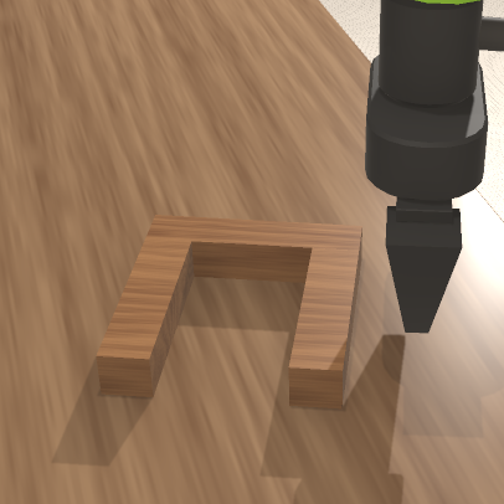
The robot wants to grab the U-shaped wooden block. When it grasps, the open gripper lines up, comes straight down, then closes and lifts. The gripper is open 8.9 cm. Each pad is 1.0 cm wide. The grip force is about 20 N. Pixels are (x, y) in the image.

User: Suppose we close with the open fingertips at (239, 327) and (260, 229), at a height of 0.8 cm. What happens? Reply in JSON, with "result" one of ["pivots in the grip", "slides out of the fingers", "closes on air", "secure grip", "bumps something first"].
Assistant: {"result": "secure grip"}
